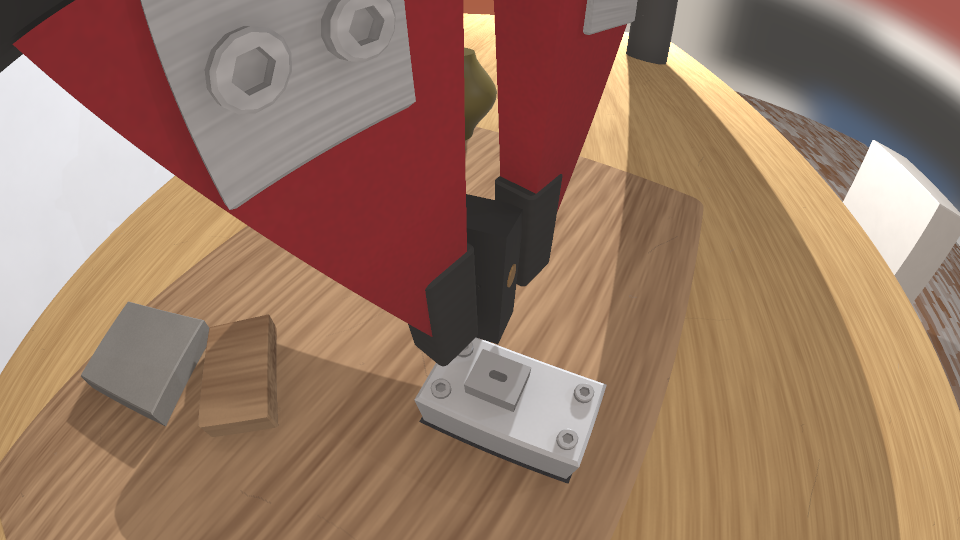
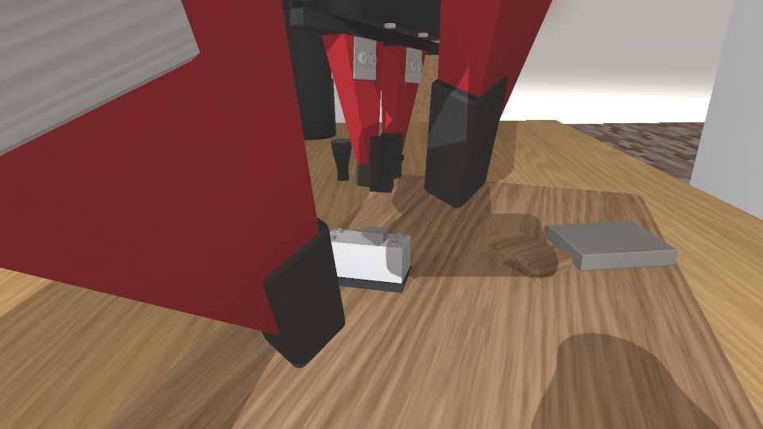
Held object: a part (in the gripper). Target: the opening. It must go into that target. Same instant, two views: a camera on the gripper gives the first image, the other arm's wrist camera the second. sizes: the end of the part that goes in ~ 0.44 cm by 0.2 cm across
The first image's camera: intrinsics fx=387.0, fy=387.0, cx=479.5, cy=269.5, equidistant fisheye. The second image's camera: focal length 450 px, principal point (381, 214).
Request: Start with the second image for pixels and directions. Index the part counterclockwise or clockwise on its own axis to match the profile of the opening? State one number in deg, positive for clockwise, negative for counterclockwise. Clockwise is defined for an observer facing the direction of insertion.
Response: 3

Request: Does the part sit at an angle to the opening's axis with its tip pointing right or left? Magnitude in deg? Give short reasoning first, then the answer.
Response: Tip at (381, 198)
30 mm back along its center line: (381, 142)
If it were straight, that would be at (382, 141)
The difference has a component of 0.6 px left
At about 1.98 px/mm, that's 0.6 / 1.98 = 0.3 mm
Its tail end leans asin(0.3 / 30) = 1° that way, so its tip points right
=> 1° right

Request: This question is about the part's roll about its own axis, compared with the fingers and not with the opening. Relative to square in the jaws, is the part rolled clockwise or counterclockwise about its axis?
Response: counterclockwise

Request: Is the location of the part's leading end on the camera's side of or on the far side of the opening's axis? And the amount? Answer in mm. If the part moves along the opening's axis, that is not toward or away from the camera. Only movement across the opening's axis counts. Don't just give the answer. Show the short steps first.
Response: The second image: tip at (381, 198), opening at (373, 229)
The first image: tip at (480, 335), opening at (498, 376)
Let g be the gap along the axis, d the offset away from the second image's camera, and s the offset to the right in the second image
s ≈ 4.4 mm
In the second image it looks 16.7 mm out along the axis: 0.96 g + 0.29 d = 16.7
In the first image it looks 8.7 mm out along the axis: 0.41 g - 0.9 d + 0.11 s = 8.7
Solving: g = 17.7 mm, d = -1.1 mm
=> 1.1 mm to the camera's side

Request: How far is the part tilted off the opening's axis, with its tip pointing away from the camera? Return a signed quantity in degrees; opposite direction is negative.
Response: 8

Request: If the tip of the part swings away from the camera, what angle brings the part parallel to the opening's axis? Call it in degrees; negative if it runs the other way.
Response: -8
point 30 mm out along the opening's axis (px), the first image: (500, 310)
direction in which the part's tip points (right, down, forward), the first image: [-0.02, 0.75, 0.67]
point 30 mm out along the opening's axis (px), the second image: (373, 175)
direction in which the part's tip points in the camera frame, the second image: [0.00, 0.92, 0.40]
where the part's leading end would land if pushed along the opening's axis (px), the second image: (381, 230)
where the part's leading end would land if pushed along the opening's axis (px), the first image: (481, 369)

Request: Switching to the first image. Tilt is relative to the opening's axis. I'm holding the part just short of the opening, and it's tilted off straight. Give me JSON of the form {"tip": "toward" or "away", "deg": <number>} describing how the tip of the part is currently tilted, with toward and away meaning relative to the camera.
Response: {"tip": "toward", "deg": 8}

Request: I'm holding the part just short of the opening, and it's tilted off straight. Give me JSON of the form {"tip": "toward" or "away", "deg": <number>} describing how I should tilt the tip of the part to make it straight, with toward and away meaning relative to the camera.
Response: {"tip": "away", "deg": 8}
